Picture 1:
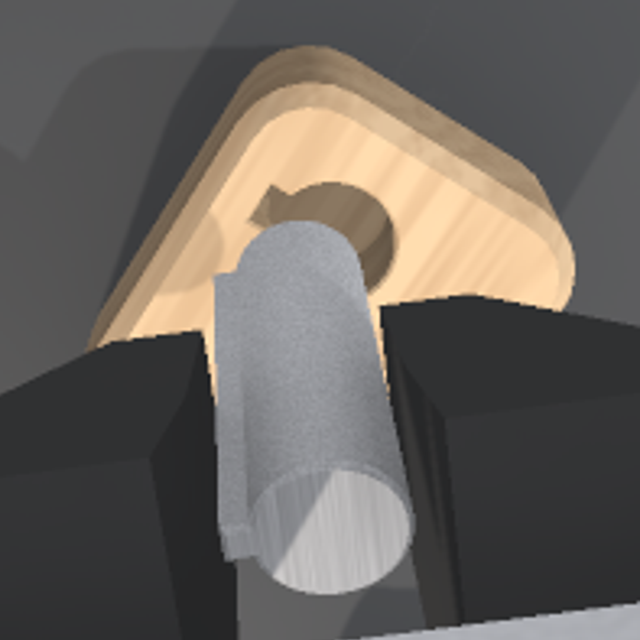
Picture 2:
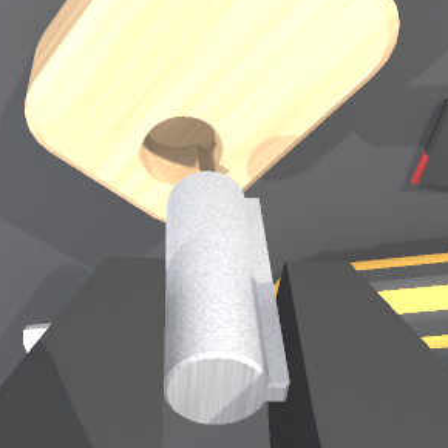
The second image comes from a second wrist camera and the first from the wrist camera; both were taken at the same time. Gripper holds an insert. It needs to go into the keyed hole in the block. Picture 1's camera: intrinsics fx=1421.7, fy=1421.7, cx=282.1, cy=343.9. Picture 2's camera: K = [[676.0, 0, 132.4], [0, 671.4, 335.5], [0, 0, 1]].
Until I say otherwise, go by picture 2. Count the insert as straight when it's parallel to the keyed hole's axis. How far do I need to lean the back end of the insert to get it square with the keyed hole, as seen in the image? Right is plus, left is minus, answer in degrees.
1.7°
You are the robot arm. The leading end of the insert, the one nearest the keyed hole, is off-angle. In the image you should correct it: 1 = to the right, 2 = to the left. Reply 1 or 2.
2
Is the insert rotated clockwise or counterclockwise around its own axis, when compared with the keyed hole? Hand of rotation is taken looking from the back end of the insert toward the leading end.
Counterclockwise
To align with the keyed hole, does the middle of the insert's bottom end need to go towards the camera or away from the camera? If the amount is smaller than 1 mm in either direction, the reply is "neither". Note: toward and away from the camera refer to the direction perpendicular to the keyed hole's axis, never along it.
Towards
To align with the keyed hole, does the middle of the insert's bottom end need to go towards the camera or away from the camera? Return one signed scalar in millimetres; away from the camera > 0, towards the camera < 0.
-2
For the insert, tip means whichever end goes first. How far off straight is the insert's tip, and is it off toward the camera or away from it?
6.4°, away from the camera
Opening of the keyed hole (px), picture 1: (331, 244)
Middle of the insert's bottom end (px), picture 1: (298, 275)
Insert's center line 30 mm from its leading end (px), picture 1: (323, 468)
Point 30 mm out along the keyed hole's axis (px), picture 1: (340, 380)
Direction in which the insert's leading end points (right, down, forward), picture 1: [-0.05, -0.51, 0.86]
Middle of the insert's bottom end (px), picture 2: (205, 204)
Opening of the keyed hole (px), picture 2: (181, 154)
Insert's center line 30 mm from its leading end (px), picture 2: (213, 344)
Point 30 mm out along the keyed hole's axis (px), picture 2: (192, 290)
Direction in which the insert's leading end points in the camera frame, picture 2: [0.05, -0.68, 0.73]
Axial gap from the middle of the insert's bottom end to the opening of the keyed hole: 11 mm
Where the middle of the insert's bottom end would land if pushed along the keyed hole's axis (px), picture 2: (201, 162)
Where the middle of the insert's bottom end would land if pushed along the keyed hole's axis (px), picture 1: (297, 234)
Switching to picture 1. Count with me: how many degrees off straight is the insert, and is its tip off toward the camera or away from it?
5.9 degrees, toward the camera.
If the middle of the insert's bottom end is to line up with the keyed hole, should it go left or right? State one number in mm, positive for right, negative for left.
3
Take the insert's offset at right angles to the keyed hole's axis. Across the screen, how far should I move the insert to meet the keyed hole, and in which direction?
3 mm to the right
